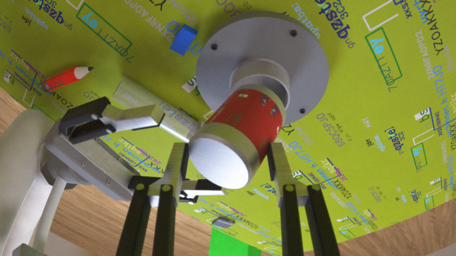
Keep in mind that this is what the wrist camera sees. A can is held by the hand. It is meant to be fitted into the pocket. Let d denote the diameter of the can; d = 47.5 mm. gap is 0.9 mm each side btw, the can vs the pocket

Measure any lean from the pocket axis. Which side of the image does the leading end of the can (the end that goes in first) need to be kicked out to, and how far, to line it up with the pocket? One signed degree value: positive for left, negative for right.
22.9°
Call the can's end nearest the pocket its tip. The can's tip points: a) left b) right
b
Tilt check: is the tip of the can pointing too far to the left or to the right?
right
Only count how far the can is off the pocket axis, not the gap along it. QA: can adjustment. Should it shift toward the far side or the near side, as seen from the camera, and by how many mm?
Far side, 4.6 mm
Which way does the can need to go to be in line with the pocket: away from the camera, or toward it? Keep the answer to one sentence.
It needs to go away from the camera.
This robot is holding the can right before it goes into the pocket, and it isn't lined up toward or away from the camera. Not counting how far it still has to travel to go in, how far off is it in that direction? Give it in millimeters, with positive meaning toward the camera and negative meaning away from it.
+4.6 mm
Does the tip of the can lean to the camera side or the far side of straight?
It leans to the far side, by 5.1°.
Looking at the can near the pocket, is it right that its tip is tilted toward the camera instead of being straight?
No
